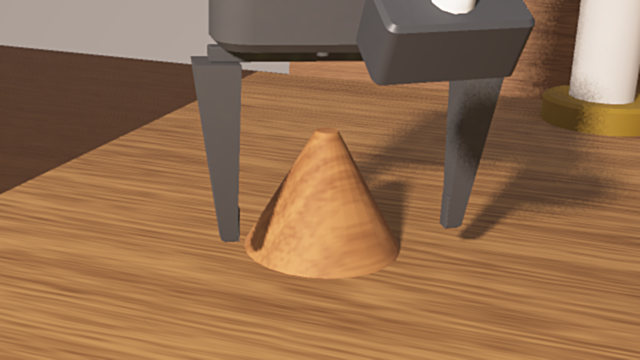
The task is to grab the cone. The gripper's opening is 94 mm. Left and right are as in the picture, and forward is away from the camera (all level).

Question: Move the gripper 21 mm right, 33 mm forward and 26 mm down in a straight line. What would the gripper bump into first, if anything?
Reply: The cone
